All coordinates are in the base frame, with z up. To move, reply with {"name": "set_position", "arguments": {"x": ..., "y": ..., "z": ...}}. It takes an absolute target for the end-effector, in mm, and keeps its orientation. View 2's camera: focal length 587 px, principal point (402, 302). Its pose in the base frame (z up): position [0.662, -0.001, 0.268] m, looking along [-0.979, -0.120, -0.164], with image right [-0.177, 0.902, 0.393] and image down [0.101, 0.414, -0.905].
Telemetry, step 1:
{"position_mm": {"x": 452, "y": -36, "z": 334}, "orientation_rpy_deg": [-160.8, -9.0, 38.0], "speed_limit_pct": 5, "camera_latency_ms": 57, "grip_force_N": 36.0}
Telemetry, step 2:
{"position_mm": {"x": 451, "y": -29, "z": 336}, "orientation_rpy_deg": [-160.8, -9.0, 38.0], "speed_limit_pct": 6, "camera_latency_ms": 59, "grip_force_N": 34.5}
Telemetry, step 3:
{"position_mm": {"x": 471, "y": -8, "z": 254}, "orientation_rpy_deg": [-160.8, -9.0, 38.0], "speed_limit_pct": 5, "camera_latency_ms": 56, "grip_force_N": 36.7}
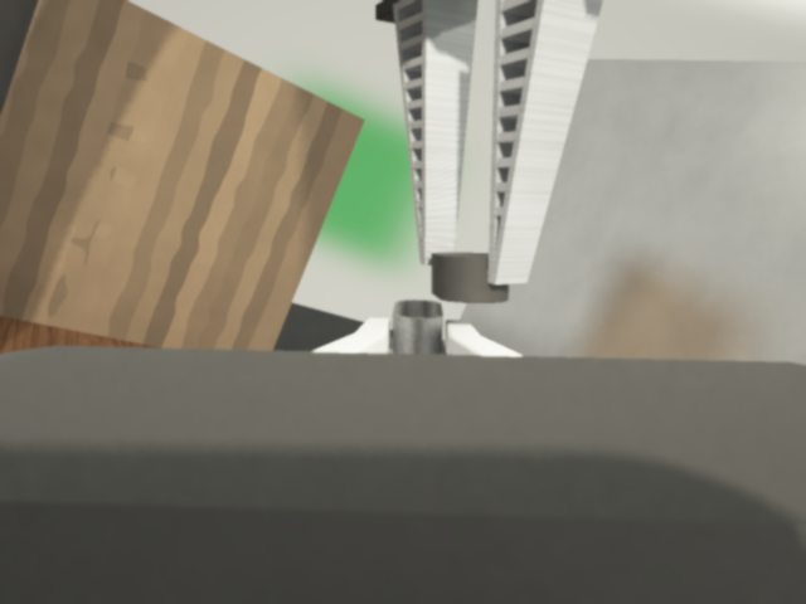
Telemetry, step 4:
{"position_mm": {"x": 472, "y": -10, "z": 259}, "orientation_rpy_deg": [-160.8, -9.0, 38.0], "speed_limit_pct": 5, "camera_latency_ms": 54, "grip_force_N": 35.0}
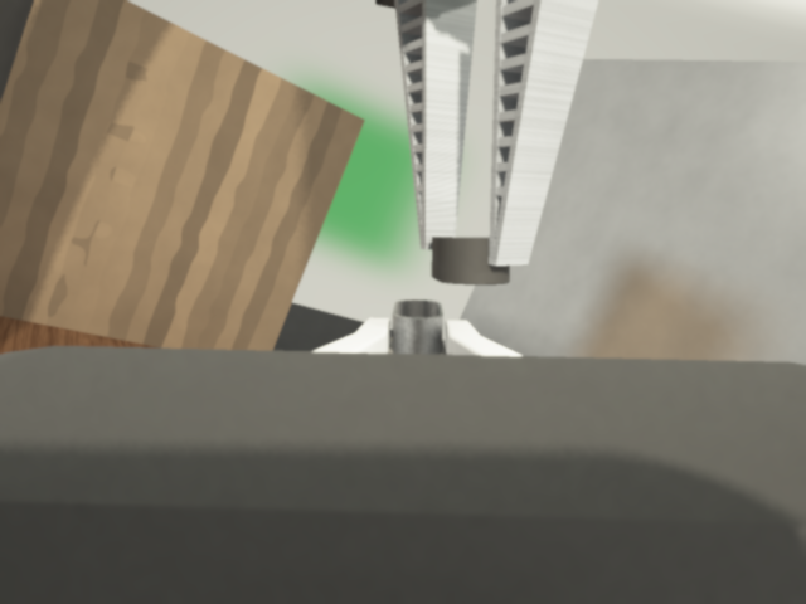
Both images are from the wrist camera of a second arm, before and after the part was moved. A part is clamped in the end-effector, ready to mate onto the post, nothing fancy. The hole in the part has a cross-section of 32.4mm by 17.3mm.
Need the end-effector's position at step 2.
{"x": 451, "y": -29, "z": 336}
